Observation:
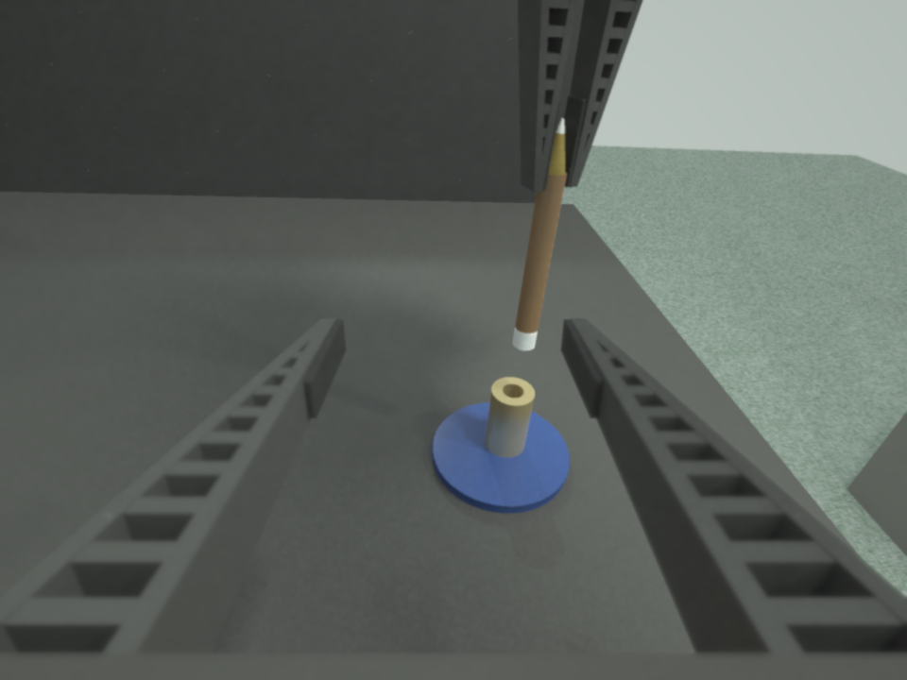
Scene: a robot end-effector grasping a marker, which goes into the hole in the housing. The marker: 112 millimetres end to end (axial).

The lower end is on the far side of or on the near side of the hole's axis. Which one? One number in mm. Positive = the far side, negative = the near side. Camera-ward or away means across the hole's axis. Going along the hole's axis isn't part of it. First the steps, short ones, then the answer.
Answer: Lower end at [523, 346], hole at [513, 390]
Gap along the axis ≈ 30.8 mm
Pushed straight in, it lands at [515, 390]
Its miss has a component of 0.8 px to the far side
Scale that way ≈ 1.14 px/mm
Offset = 0.8 / 1.14 = 0.7 mm
=> 0.7
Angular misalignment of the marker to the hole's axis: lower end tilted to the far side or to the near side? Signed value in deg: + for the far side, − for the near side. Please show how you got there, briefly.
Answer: If it were straight, the marker would be seen about 55° from end-on
It's seen about 59° from end-on
Its rear end leans 59 - 55 = 4° to the far side, so its lower end points to the near side
=> -4
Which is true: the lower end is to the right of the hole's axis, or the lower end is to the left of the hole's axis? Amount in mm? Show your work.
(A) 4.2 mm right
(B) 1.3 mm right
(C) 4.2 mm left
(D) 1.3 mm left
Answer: Lower end at [523, 346], hole at [513, 390]
Gap along the axis ≈ 30.8 mm
Pushed straight in, it lands at [515, 390]
Its miss has a component of 2.3 px right
Scale that way ≈ 1.8 px/mm
Offset = 2.3 / 1.8 = 1.3 mm
=> B
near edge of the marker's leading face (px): [522, 350]
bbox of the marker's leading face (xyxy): [514, 341, 532, 351]
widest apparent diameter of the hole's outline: 22 px
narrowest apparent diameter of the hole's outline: 14 px
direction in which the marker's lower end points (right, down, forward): [-0.08, 0.85, 0.52]
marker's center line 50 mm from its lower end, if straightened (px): [538, 260]
